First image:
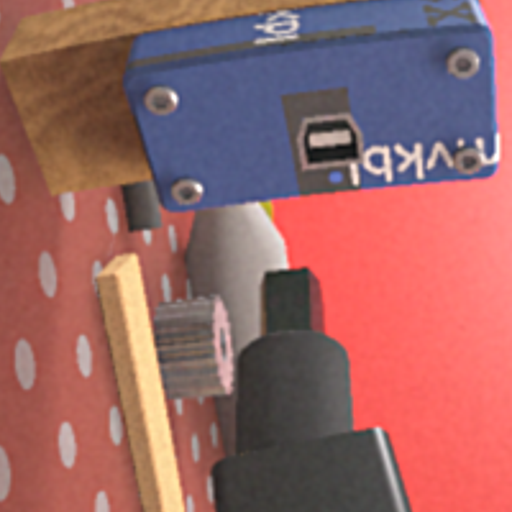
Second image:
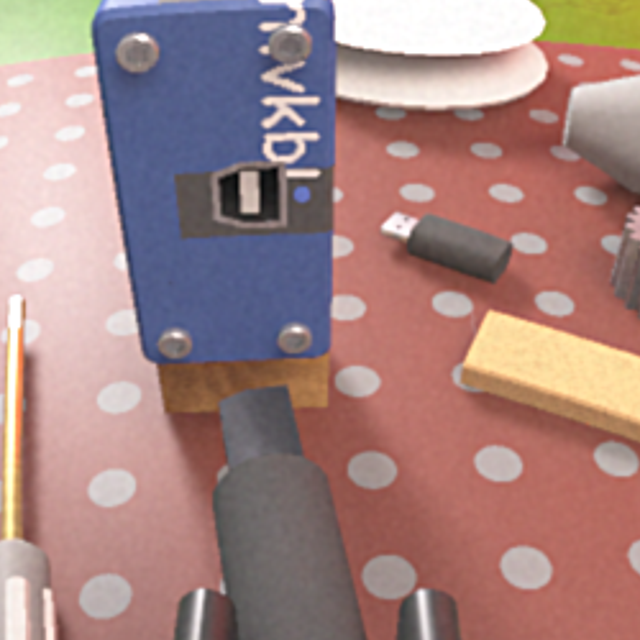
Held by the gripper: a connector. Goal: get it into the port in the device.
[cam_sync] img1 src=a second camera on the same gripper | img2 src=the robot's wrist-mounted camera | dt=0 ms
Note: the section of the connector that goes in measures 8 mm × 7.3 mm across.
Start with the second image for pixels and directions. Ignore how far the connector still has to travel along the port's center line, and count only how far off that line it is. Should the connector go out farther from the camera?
No

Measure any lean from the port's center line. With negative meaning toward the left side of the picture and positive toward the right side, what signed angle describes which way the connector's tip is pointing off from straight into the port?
-8°

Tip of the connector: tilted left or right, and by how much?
Left by 8°

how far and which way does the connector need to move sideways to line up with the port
0.8 mm left
